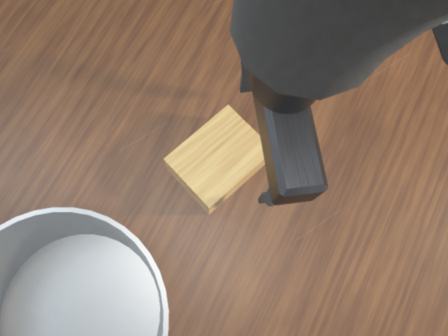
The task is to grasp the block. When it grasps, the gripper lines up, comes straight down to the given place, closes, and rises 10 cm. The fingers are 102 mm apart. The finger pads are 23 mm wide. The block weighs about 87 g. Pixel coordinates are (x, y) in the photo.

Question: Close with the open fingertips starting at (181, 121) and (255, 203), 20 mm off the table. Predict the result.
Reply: It's held firmly, and lifts cleanly.
